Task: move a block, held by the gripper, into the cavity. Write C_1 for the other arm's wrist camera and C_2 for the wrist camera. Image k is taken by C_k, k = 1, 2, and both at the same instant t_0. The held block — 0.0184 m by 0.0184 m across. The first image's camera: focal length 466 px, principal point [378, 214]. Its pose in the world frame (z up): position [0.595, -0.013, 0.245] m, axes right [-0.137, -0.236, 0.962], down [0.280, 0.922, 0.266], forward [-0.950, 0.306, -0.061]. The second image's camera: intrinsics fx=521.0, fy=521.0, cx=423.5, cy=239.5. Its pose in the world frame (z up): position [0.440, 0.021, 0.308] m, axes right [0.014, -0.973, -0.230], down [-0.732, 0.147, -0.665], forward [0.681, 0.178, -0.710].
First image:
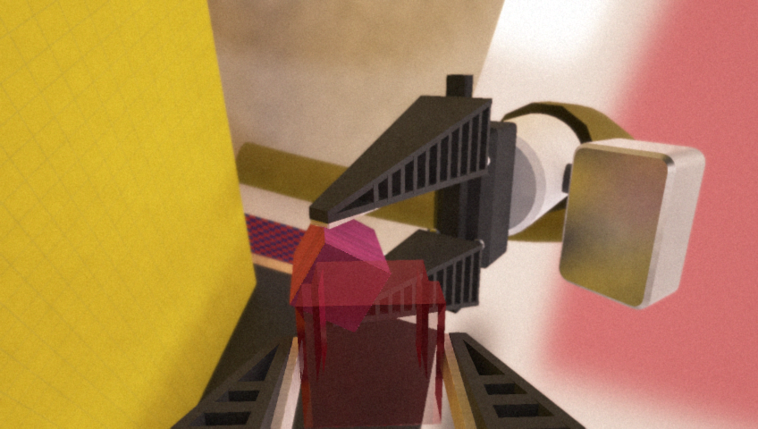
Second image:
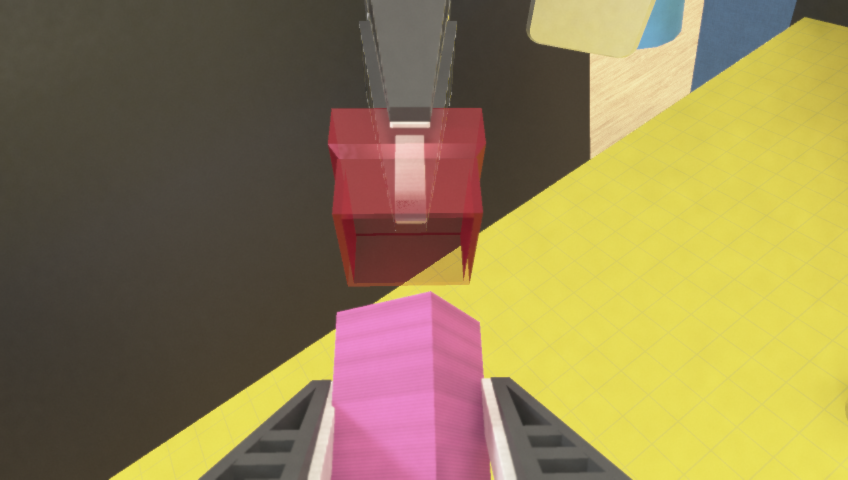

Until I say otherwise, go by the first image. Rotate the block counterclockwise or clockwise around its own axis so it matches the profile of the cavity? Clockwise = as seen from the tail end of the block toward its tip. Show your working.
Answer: Across its tip, its midline runs from [307, 274] to [372, 303]
Matched to the cavity, that would run from [302, 292] to [377, 286]
So it's rolled about 31° counterclockwise
Answer: Clockwise
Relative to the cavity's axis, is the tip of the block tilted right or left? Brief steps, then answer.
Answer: Tip at [340, 289]
30 mm back along its center line: [334, 243]
If it were straight, that would be at [345, 243]
The difference has a component of 11.2 px left
At about 3.26 px/mm, that's 11.2 / 3.26 = 3.4 mm
Its tail end leans asin(3.4 / 30) = 7° that way, so its tip points right
Answer: Right
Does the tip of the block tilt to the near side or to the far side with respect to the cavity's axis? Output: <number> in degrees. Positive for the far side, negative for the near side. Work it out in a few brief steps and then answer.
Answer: Tip at [340, 289]
30 mm back along its center line: [334, 243]
If it were straight, that would be at [345, 243]
The difference has a component of 0.9 px to the far side
At about 3.01 px/mm, that's 0.9 / 3.01 = 0.3 mm
Its tail end leans asin(0.3 / 30) = 1° that way, so its tip points to the near side
Answer: -1
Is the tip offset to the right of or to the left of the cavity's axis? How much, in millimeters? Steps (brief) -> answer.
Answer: Tip at [340, 289], cavity at [370, 307]
Gap along the axis ≈ 8.7 mm
Pushed straight in, it lands at [338, 307]
Its miss has a component of 32.2 px left
Scale that way ≈ 4.37 px/mm
Offset = 32.2 / 4.37 = 7.4 mm
Answer: Left, 7.4 mm
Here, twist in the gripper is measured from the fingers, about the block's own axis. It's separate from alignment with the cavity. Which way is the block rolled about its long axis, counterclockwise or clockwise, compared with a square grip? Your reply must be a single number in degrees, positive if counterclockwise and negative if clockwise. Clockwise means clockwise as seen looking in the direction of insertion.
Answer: 31
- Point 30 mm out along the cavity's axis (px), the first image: [369, 255]
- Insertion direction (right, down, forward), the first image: [0.03, 0.32, -0.95]
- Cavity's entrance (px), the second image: [408, 253]
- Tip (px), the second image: [410, 317]
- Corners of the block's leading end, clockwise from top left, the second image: [336, 312], [430, 290], [479, 321], [395, 337]
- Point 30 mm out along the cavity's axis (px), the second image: [410, 431]
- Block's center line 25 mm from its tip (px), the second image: [412, 471]
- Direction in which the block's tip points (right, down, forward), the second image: [-0.02, -0.89, 0.45]
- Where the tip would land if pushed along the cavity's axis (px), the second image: [410, 274]
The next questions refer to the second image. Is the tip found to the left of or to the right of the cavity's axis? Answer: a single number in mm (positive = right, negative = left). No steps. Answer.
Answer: 0.3
